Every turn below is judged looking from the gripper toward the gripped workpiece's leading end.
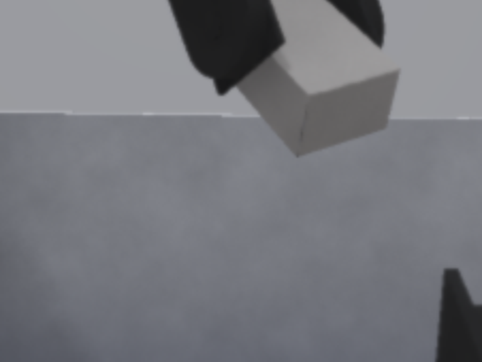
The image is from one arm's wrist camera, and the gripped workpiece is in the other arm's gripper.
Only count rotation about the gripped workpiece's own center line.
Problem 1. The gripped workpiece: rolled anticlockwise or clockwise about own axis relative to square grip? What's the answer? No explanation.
Clockwise

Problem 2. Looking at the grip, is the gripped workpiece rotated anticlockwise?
No
